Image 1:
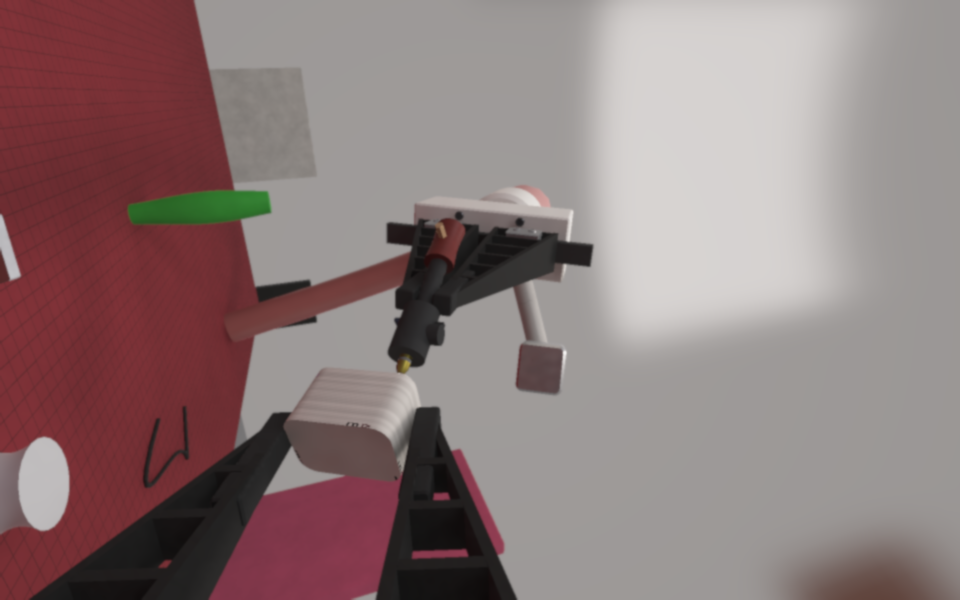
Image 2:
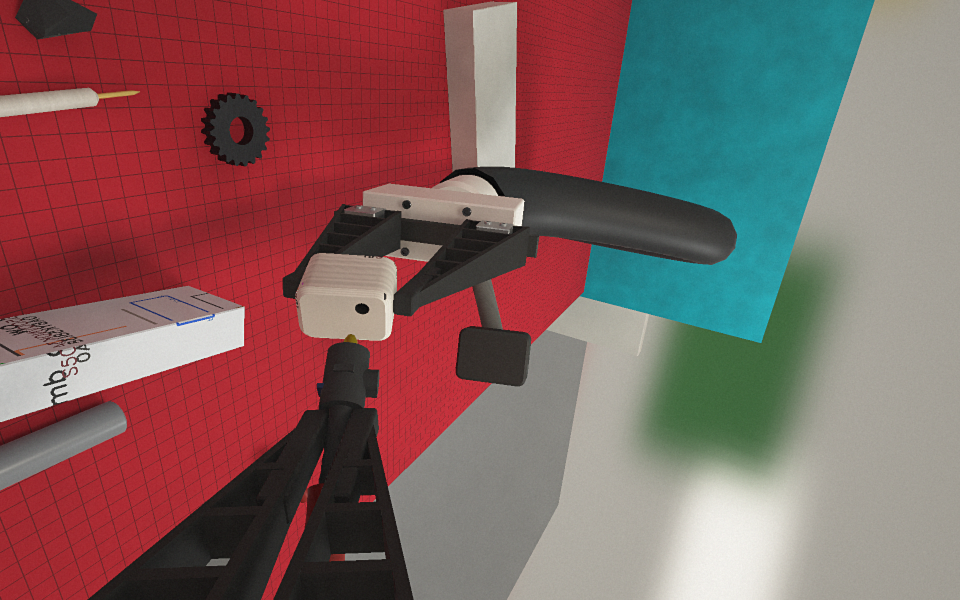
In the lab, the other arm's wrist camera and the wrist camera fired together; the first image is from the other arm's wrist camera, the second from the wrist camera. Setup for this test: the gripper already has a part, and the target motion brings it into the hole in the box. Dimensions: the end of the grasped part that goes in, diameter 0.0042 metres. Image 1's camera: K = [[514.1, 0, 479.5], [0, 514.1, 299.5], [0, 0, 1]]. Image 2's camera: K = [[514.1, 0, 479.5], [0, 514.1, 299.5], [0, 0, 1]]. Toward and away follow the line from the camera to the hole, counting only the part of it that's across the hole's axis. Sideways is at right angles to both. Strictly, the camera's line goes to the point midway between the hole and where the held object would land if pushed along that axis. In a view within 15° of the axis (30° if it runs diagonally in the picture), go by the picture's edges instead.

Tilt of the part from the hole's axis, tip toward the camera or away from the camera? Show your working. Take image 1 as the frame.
Tip at (400, 373)
50 mm back along its center line: (440, 258)
If it were straight, that would be at (443, 286)
The difference has a component of 26.3 px toward the camera
At about 2.06 px/mm, that's 26.3 / 2.06 = 12.8 mm
Its tail end leans asin(12.8 / 50) = 15° that way, so its tip points away from the camera
So: away
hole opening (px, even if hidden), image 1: (395, 404)
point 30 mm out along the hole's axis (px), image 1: (425, 341)
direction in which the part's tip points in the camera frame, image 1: [-0.21, 0.78, -0.59]
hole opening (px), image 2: (362, 308)
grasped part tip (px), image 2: (351, 336)
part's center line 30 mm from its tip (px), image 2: (339, 426)
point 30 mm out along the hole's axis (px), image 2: (346, 374)
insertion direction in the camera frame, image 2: [-0.04, -0.61, 0.79]
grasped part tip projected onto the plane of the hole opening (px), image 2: (356, 314)
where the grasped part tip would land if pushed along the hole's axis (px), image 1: (388, 398)
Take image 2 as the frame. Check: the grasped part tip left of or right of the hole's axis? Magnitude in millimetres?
left, 1.3 mm
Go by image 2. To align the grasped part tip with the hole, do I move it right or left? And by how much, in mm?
right, 1.3 mm
